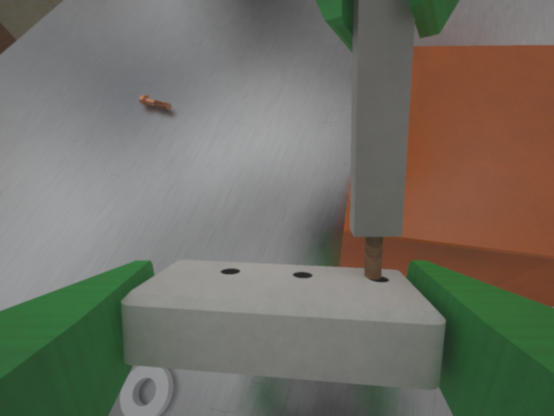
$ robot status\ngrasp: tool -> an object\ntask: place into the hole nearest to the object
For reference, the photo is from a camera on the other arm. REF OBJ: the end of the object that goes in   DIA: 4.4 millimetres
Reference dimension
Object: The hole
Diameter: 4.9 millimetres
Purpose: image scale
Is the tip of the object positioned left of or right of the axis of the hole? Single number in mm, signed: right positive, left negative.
-1.5

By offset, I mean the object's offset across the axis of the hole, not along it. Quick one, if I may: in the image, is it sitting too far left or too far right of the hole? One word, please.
left

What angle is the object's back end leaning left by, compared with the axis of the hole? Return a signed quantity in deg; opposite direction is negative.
1

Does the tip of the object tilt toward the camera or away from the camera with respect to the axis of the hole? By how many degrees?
7° away

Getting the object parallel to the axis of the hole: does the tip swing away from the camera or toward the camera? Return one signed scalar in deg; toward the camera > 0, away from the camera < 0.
7

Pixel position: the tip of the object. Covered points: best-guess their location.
(372, 276)

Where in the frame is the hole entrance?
(378, 278)

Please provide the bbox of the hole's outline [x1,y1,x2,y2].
[368, 275, 388, 282]

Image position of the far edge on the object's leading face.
(372, 272)

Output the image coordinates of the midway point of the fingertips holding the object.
(383, 31)

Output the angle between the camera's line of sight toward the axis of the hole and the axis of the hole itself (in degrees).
72

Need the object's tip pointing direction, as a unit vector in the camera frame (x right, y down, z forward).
[0.04, 0.97, 0.24]

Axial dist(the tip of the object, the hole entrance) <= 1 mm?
yes

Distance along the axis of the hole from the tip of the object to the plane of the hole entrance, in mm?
0.4 mm

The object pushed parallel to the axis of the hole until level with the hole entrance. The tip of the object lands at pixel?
(372, 277)
